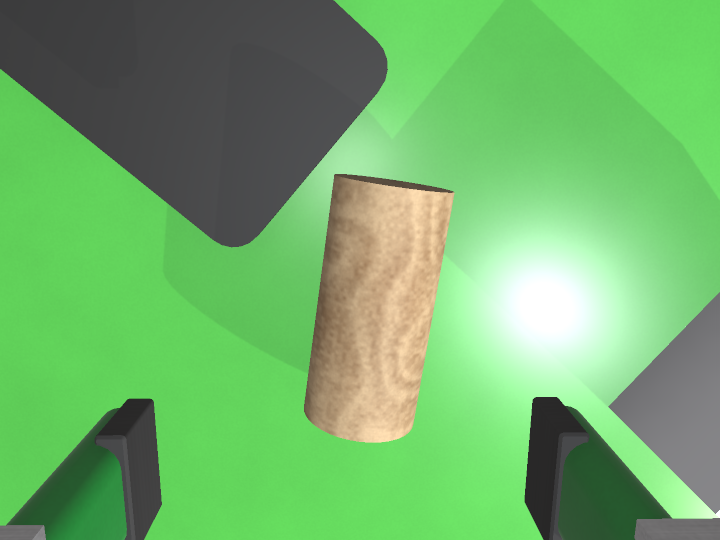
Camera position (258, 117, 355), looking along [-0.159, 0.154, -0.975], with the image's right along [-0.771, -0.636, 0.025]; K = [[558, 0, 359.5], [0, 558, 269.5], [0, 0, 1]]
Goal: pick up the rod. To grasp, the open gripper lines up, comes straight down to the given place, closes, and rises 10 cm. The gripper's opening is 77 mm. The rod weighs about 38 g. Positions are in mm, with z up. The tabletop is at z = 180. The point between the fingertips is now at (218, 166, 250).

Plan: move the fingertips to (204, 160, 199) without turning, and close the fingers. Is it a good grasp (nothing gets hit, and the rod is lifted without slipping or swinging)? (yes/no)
yes

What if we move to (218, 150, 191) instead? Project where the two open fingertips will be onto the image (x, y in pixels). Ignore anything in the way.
(250, 313) and (501, 313)

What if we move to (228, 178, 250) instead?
(84, 467) and (453, 465)

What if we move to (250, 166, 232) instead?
(69, 334) and (406, 334)

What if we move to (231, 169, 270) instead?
(45, 488) and (497, 484)

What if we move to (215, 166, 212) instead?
(212, 385) and (492, 384)
